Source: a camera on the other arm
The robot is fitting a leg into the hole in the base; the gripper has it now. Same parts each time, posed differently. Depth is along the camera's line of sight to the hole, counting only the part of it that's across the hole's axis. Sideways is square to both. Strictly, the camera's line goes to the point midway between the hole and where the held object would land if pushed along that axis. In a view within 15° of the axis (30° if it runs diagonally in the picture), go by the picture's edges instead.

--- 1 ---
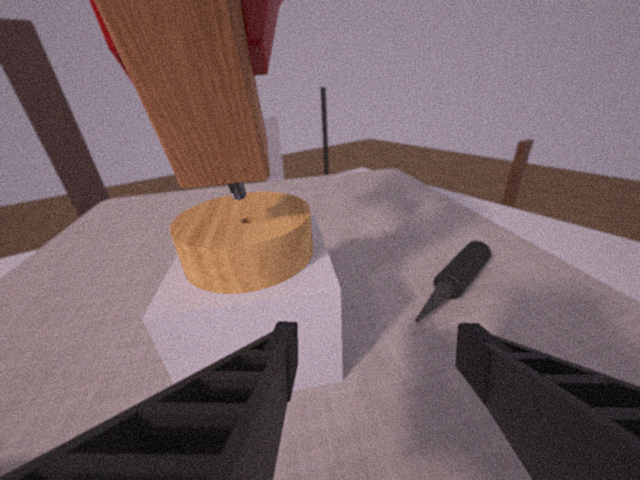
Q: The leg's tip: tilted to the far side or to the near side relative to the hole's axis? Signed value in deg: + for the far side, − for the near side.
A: 21
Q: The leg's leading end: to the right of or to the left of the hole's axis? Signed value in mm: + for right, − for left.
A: -1.8
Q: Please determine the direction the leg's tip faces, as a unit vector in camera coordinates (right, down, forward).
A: [-0.01, 0.63, 0.77]
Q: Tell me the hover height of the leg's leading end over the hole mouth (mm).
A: 11.1 mm

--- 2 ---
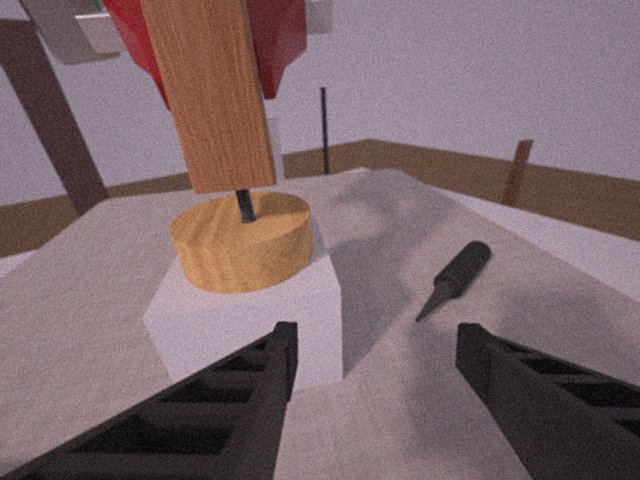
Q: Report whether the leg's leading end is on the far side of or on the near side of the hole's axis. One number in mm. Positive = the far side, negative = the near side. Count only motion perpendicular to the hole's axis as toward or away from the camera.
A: 0.3
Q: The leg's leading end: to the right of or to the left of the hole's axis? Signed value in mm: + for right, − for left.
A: 0.0
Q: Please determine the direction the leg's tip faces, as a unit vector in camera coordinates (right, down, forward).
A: [0.06, 0.87, 0.49]
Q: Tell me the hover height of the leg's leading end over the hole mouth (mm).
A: 0.2 mm

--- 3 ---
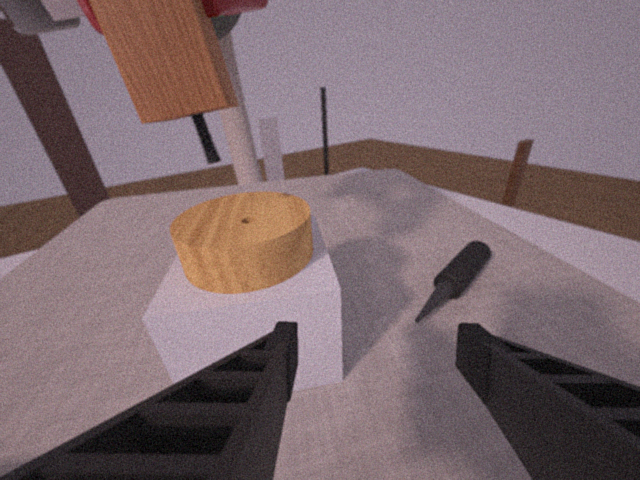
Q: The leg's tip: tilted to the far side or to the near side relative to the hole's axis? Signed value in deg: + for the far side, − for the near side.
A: -5
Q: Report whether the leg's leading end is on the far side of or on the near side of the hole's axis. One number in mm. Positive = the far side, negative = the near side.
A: 5.9
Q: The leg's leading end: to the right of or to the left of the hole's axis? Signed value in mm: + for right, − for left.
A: -8.3
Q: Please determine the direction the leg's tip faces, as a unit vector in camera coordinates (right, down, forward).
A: [0.19, 0.88, 0.44]
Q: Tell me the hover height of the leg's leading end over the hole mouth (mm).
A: 24.1 mm

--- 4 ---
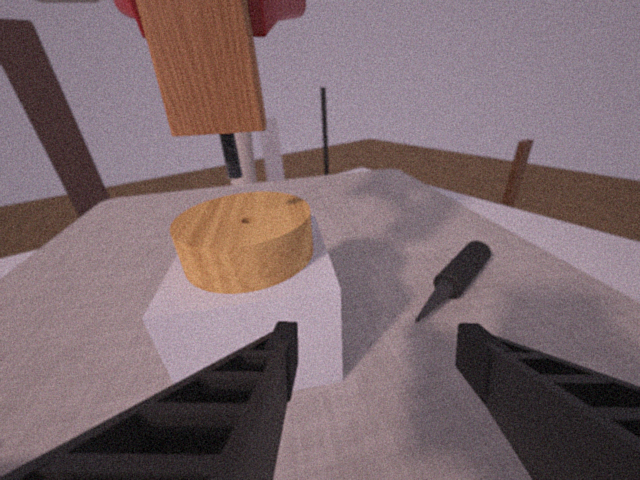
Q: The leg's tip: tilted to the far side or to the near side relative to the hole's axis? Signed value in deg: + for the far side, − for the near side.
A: 0
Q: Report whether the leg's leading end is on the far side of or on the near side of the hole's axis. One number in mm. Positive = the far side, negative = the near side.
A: -1.3
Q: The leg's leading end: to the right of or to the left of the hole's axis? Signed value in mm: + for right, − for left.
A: -1.8
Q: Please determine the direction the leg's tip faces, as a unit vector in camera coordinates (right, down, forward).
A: [0.04, 0.87, 0.49]
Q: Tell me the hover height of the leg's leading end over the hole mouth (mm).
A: 19.2 mm

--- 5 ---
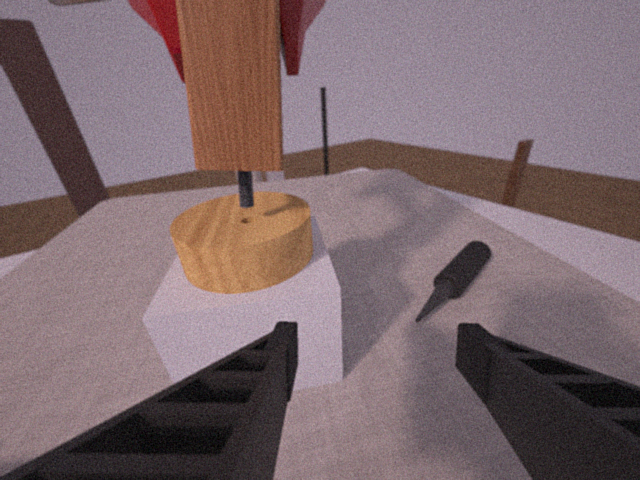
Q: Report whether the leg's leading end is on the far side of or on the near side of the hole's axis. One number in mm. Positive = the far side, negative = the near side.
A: -2.2
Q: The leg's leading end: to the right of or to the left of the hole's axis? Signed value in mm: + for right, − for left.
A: 0.3
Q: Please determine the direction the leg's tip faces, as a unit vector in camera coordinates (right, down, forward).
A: [-0.07, 0.89, 0.45]
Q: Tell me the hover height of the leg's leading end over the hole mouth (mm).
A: 7.3 mm

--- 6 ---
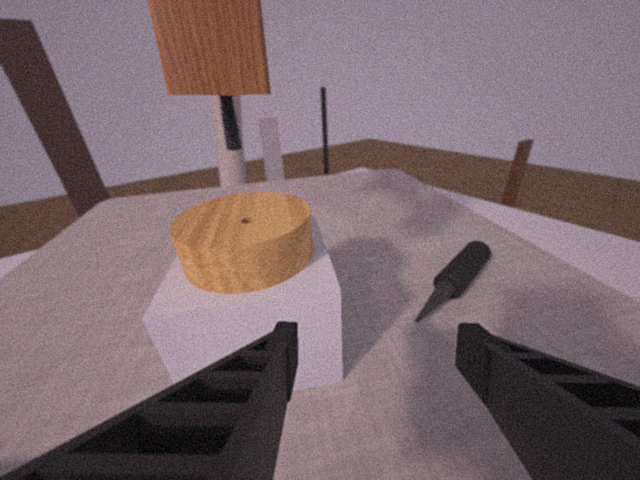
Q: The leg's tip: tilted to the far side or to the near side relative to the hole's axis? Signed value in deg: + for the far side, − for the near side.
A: 0
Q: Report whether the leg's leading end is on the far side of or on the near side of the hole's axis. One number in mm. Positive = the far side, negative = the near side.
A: -4.0
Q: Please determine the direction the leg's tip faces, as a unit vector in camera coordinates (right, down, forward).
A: [0.00, 0.88, 0.47]
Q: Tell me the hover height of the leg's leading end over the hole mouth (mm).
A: 29.9 mm

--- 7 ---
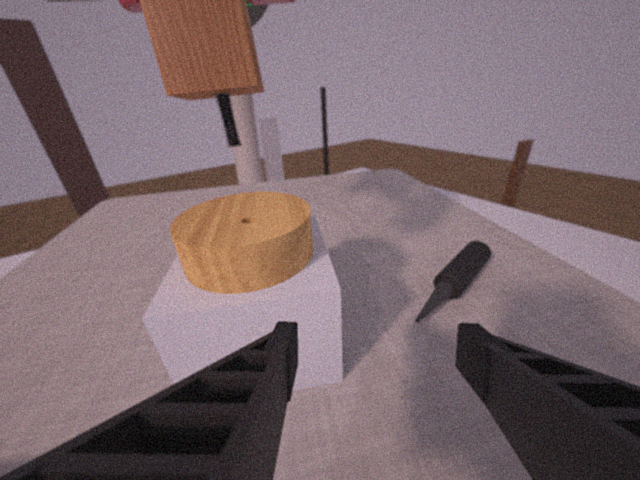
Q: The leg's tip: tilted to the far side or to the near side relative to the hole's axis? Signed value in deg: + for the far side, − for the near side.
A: -6
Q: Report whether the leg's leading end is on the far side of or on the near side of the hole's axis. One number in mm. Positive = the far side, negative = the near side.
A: 1.5
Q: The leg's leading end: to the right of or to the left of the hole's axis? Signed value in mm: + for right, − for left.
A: 0.2
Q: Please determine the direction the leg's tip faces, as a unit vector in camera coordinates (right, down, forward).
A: [0.11, 0.90, 0.41]
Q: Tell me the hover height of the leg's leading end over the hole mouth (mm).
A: 30.1 mm

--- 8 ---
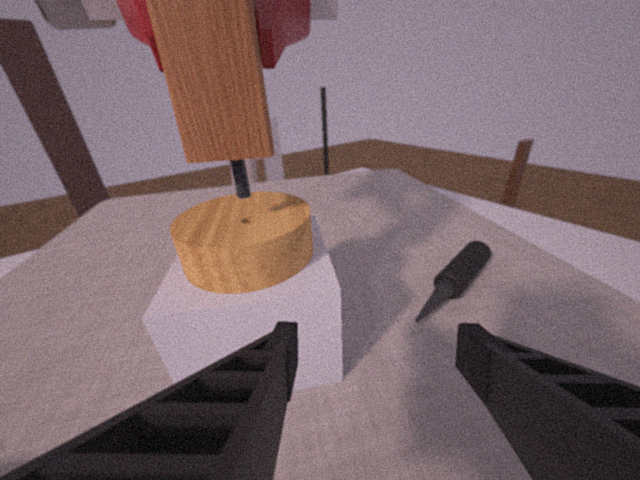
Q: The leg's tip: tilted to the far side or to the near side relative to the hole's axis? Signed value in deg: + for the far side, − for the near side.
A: 0
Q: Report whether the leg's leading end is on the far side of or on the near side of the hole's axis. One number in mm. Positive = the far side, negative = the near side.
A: 0.0
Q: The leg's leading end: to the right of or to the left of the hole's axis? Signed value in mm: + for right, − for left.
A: 0.0
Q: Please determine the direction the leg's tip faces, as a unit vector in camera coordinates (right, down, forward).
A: [0.04, 0.87, 0.49]
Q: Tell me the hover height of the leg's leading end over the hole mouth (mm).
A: 10.6 mm
